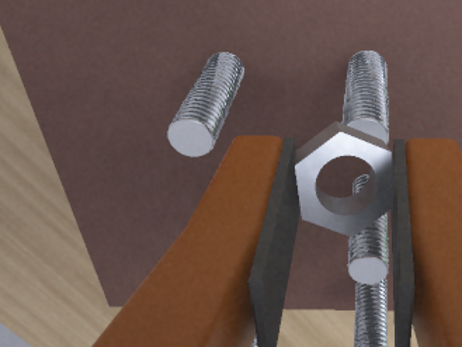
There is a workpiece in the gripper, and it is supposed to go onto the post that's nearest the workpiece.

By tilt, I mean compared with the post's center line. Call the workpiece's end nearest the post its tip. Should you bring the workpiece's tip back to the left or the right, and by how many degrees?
The right, 8.0°
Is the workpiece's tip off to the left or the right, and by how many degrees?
The left, 8.0°
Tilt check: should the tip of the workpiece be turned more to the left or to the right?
right
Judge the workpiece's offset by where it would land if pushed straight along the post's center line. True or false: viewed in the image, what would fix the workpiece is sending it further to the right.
True
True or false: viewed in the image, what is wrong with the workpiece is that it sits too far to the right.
False
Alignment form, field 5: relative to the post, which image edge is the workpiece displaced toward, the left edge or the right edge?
Left edge
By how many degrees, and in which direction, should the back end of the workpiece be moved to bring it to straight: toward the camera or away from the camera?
21.2°, away from the camera
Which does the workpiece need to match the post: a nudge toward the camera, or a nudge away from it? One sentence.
It needs a nudge away from the camera.
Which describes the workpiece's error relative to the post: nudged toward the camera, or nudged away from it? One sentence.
It's nudged toward the camera.
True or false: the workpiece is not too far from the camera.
True
